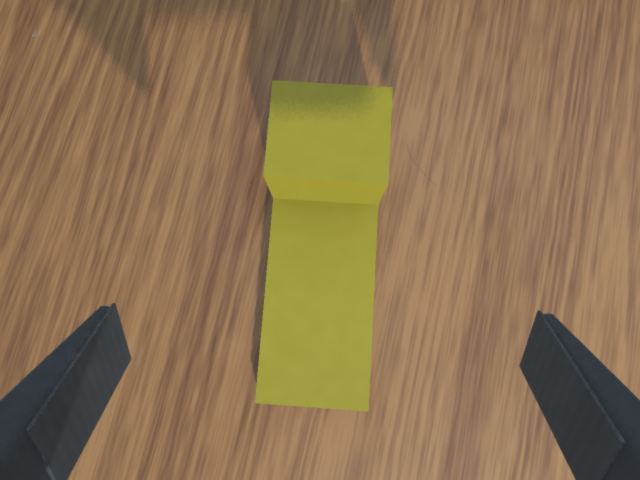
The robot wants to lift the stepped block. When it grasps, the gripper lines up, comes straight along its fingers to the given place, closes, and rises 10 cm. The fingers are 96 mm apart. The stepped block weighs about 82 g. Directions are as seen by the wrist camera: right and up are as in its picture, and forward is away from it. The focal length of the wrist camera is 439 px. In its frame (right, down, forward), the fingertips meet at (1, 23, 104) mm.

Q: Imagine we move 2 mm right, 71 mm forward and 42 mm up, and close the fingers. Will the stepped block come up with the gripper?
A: Yes.

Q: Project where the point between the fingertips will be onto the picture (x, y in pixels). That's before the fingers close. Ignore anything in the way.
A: (327, 191)

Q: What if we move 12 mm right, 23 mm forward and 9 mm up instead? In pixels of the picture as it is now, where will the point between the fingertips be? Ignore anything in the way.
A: (365, 287)

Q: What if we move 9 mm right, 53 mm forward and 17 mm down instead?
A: (348, 349)
